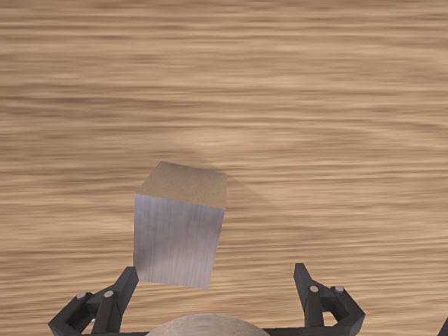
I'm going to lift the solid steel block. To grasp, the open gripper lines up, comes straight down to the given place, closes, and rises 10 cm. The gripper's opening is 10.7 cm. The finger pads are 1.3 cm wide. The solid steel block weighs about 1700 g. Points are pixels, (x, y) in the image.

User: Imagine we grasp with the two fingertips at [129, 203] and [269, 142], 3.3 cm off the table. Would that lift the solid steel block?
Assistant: No
